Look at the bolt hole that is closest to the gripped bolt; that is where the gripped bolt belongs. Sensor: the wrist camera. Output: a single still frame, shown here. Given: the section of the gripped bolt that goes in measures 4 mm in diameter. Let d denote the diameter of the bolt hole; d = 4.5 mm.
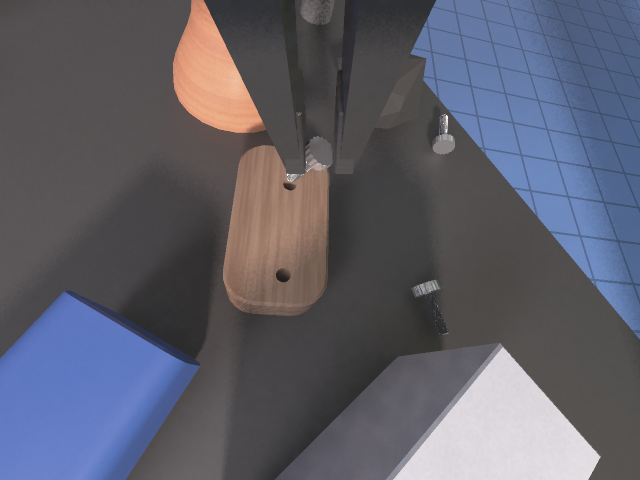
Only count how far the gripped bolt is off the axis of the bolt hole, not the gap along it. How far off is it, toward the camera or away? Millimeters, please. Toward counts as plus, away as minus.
-2 mm

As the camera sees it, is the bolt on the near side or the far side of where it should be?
the far side

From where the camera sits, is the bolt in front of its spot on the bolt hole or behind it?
behind

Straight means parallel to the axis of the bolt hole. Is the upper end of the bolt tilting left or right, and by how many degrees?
Right, 24 degrees

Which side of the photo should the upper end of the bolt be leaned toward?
The left.
